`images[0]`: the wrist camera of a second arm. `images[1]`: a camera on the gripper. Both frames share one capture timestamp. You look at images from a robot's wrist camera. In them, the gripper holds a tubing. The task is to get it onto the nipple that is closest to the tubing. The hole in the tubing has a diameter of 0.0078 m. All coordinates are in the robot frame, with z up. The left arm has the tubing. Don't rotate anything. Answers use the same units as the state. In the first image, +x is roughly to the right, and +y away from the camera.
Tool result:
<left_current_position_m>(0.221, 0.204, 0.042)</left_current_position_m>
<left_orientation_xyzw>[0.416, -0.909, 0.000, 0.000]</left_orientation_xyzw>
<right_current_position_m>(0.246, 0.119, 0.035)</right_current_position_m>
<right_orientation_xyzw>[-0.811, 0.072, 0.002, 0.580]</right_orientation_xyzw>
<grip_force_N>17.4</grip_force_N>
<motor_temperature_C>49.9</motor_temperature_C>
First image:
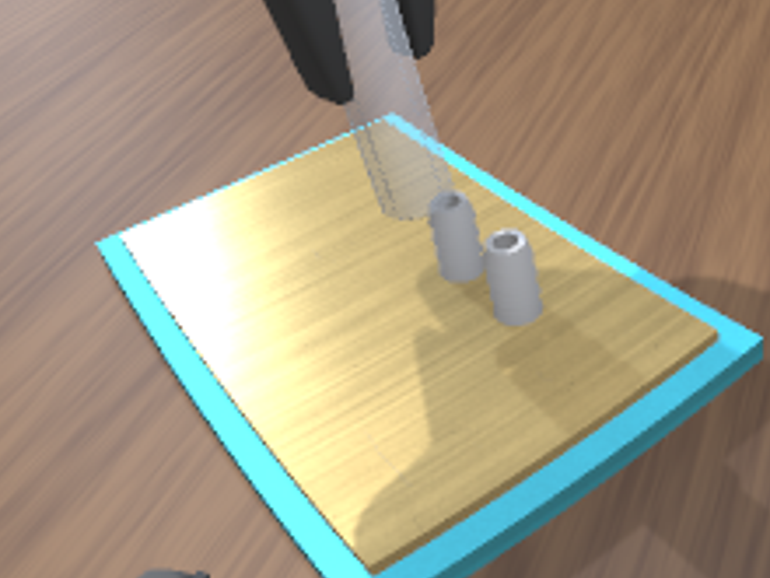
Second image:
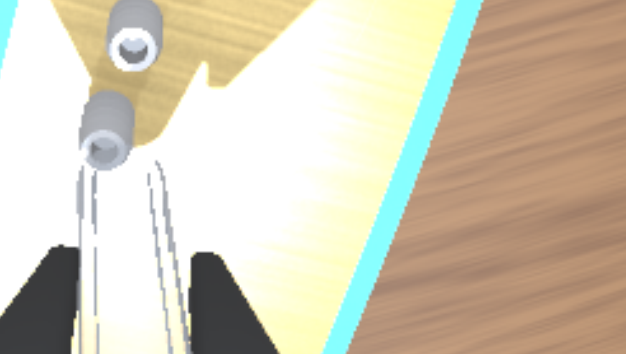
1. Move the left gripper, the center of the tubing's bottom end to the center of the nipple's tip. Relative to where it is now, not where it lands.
(0.005, -0.001, -0.001)
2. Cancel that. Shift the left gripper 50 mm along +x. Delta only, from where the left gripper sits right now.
(0.050, 0.000, 0.000)
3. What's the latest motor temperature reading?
49.9 C
